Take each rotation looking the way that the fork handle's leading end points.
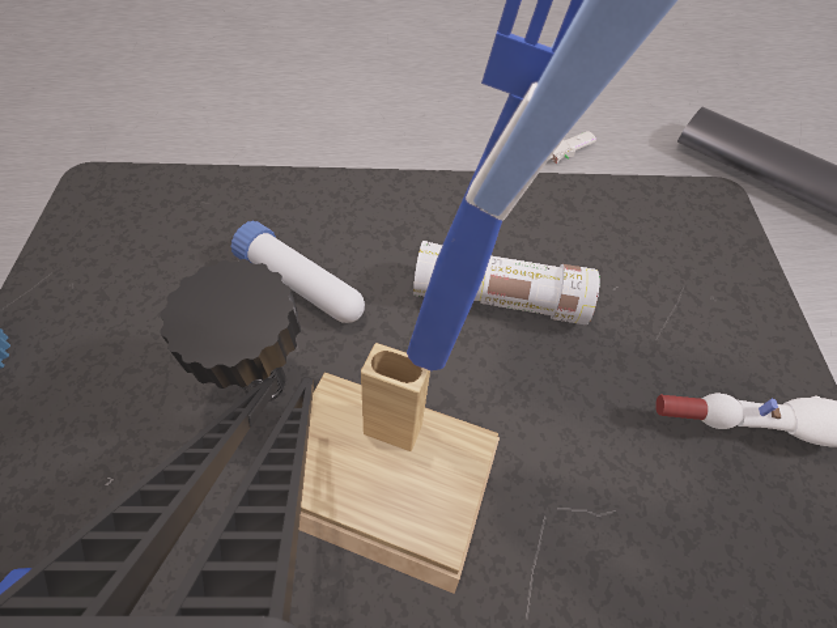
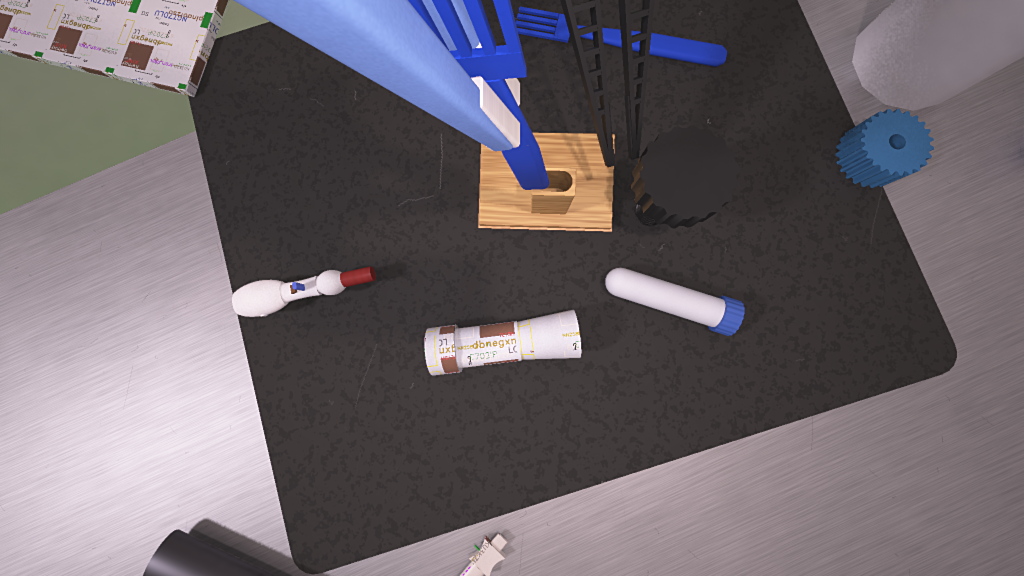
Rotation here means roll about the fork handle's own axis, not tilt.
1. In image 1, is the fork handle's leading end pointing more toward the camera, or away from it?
Away
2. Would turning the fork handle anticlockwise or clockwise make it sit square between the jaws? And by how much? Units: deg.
0°
